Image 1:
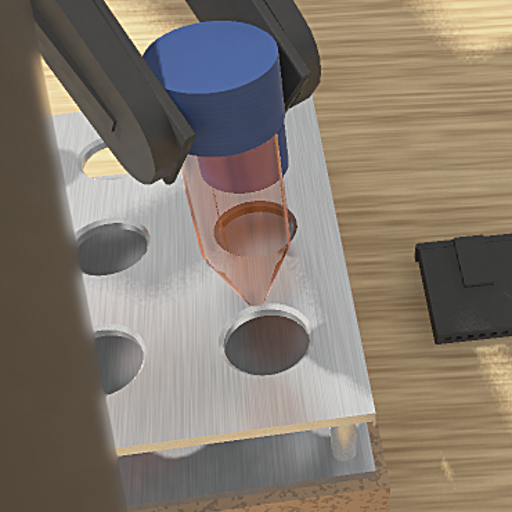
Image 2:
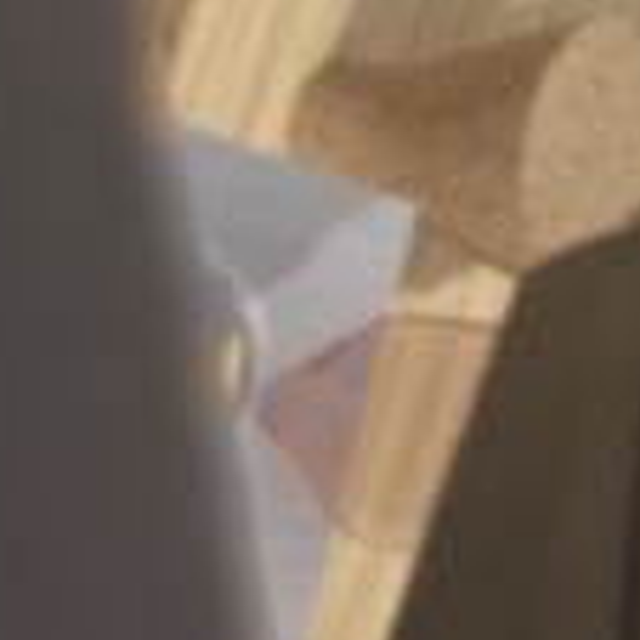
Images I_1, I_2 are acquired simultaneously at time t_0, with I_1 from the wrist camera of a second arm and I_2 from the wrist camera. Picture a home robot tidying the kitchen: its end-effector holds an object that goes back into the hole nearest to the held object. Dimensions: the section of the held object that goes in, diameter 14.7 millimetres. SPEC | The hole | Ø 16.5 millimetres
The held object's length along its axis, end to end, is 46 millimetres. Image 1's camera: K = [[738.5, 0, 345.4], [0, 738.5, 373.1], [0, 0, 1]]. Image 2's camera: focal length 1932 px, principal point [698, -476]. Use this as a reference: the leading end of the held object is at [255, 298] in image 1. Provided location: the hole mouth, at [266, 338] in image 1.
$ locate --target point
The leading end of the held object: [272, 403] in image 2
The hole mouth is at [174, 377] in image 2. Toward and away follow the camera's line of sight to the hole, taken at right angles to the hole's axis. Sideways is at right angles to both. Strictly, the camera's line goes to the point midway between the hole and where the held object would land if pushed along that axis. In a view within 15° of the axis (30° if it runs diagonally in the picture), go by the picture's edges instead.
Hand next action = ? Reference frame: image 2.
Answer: It's lined up and straight, so push it straight in.
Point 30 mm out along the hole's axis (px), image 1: [243, 216]
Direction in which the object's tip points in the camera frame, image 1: [0.03, 0.61, 0.79]
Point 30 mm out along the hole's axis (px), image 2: [447, 427]
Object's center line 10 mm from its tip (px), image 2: [364, 420]
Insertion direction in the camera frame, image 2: [-0.78, 0.16, 0.61]
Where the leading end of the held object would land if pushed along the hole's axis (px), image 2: [176, 385]
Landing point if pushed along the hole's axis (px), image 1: [263, 340]
